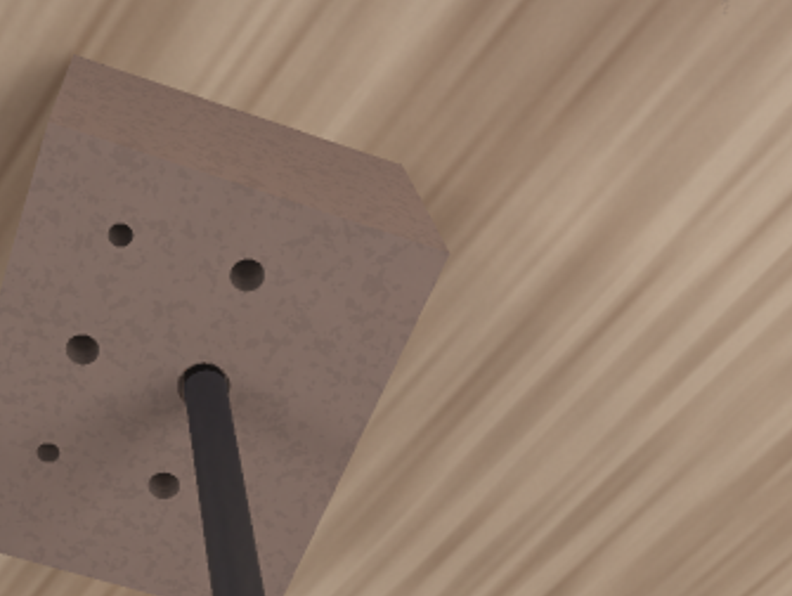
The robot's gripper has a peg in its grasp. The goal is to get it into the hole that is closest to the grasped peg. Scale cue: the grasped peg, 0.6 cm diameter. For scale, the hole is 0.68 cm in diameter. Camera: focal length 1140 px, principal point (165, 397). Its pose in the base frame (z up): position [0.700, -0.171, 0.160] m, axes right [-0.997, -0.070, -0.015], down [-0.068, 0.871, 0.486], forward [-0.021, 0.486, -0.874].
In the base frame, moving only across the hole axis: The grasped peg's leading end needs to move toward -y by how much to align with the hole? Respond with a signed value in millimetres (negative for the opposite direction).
-0.2

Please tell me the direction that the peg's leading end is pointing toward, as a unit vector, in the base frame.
[0.10, -0.17, -0.98]

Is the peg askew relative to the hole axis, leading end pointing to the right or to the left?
left

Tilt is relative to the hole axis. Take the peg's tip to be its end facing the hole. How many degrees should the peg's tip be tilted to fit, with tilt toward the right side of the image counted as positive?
5°

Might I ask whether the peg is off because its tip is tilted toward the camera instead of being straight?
Yes

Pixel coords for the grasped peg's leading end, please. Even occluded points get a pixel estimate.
(205, 387)

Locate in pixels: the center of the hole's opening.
(203, 386)

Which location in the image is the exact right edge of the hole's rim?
(227, 385)

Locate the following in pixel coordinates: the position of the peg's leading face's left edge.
(183, 389)

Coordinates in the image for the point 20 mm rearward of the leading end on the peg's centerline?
(221, 486)

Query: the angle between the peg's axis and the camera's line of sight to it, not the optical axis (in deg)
39

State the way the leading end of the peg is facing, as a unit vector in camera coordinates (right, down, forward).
[-0.07, -0.63, 0.77]

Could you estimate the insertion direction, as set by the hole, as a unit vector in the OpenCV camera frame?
[0.01, -0.49, 0.87]

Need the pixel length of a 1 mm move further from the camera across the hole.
6.3

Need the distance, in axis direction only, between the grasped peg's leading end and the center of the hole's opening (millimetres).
0.7

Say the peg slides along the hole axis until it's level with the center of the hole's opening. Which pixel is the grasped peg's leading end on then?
(205, 385)
